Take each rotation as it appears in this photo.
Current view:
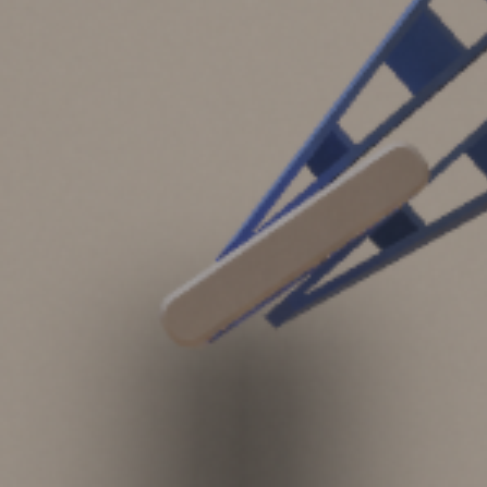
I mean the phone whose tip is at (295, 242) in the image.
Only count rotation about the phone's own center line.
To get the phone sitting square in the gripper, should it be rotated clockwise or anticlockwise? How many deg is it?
anticlockwise, 6.7°
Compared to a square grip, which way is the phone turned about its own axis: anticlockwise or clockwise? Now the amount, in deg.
clockwise, 6.7°
